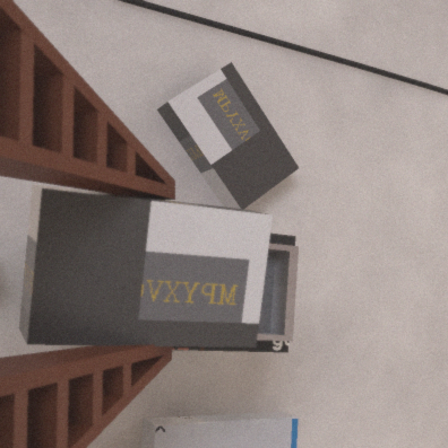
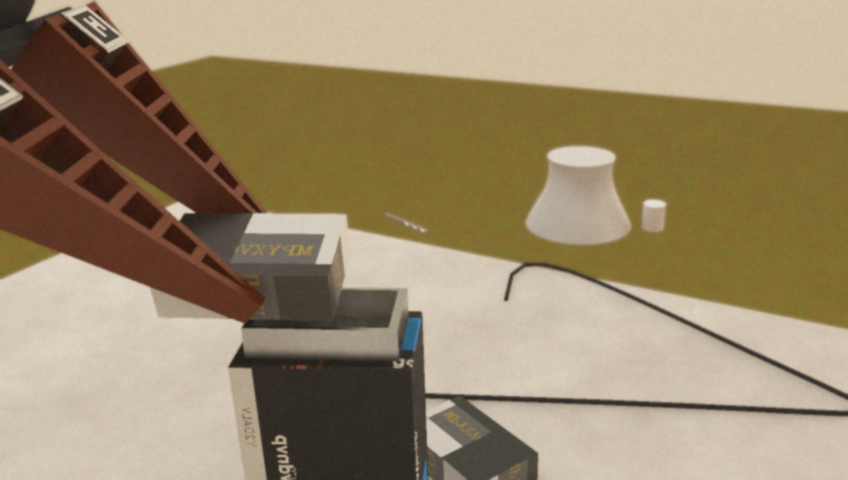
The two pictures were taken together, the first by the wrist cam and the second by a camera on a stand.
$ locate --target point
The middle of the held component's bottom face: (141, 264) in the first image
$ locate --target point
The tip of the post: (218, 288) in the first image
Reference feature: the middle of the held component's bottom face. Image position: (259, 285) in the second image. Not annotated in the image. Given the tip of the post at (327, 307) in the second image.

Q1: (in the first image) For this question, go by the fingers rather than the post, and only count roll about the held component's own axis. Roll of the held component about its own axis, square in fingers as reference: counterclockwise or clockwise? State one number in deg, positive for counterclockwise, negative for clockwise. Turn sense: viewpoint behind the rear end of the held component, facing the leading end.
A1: -3

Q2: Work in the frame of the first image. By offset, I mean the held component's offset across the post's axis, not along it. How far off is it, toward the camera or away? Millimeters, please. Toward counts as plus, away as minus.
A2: +21.3 mm

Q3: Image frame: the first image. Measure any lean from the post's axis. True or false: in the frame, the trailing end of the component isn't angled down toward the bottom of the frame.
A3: False

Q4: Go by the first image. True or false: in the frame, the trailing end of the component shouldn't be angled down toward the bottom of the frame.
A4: True
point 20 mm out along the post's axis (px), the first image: (247, 288)
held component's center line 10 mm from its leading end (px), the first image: (152, 271)
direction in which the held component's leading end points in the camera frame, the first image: [-0.51, -0.15, 0.85]
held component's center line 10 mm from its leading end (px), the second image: (254, 258)
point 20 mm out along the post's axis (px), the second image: (322, 246)
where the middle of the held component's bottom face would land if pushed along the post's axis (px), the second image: (260, 299)
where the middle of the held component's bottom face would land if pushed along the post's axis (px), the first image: (136, 265)
